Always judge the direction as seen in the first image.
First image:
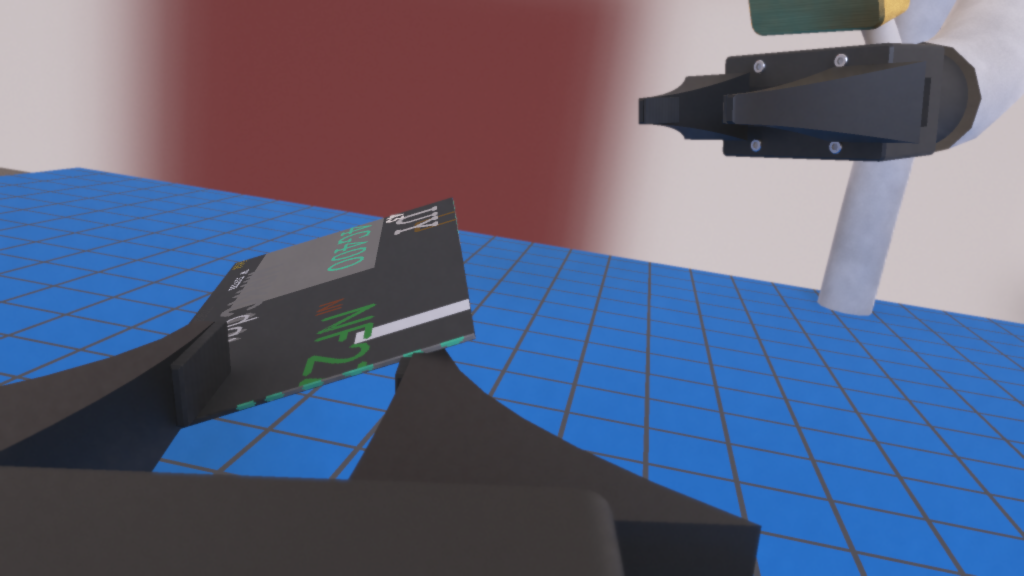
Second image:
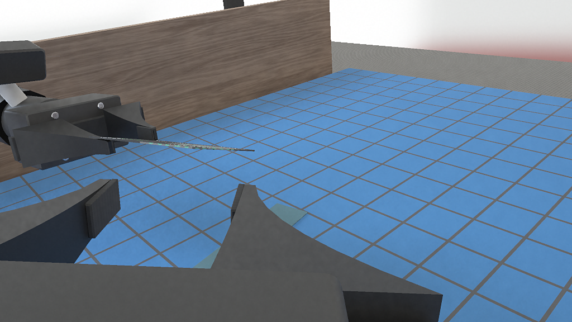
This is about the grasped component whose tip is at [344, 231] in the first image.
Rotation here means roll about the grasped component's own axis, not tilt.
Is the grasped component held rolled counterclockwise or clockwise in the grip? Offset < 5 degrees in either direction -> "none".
Counterclockwise

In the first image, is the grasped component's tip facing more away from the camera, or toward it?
Away
